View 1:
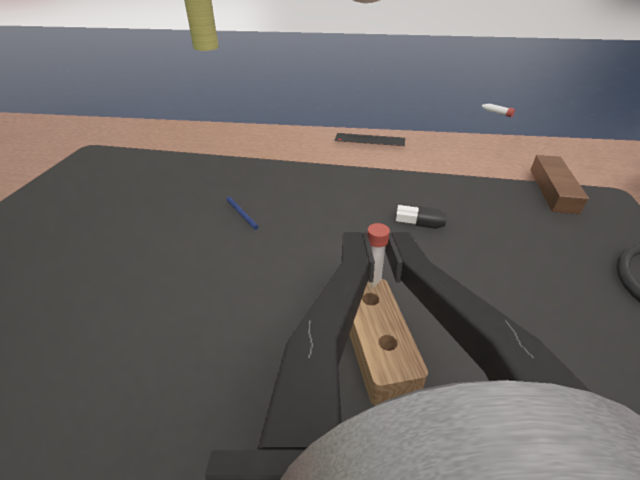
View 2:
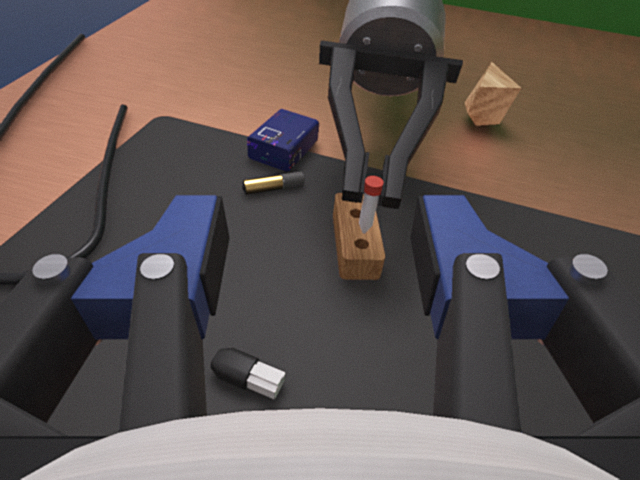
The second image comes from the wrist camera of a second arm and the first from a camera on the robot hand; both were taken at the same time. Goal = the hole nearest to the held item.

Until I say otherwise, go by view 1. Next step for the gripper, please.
It's lined up and straight, so slide it straight in.
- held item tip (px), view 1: [372, 287]
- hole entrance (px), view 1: [370, 298]
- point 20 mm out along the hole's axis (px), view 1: [373, 272]
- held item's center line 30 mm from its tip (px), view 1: [377, 243]
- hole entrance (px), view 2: [361, 243]
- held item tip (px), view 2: [364, 232]
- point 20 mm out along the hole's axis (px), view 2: [366, 218]
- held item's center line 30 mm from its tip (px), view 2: [372, 193]
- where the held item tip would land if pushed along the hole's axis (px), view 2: [361, 243]
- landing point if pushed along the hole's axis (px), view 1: [370, 298]

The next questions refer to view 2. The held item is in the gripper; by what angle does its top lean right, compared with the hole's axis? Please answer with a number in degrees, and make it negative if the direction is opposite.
0

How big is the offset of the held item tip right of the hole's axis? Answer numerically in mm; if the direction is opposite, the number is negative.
0

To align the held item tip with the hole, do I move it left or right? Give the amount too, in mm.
0 mm
